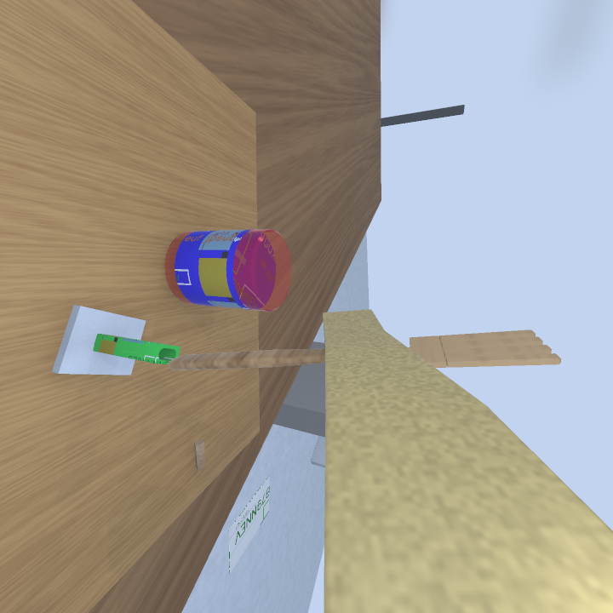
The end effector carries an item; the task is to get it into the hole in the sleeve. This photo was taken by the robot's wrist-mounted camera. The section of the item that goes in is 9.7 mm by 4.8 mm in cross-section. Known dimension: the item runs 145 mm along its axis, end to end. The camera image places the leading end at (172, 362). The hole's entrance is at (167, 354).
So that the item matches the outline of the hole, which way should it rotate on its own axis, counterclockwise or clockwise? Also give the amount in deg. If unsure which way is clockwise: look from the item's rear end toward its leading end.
clockwise, 34°

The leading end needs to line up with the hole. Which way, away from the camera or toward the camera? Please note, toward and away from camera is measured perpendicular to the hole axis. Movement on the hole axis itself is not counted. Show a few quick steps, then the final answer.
Leading end at (172, 362), hole at (167, 354)
Gap along the axis ≈ 9.7 mm
Pushed straight in, it lands at (157, 359)
Its miss has a component of 8.1 px toward the camera
Scale that way ≈ 1.59 px/mm
Offset = 8.1 / 1.59 = 5.1 mm
Answer: away

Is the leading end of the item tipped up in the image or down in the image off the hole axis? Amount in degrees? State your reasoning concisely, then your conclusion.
Leading end at (172, 362)
50 mm back along its center line: (264, 358)
If it were straight, that would be at (263, 380)
The difference has a component of 22.0 px up in the image
At about 2.49 px/mm, that's 22.0 / 2.49 = 8.8 mm
Its rear end leans asin(8.8 / 50) = 10° that way, so its leading end points down in the image
Answer: down, 10°

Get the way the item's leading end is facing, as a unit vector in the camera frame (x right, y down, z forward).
[-0.93, 0.11, 0.35]
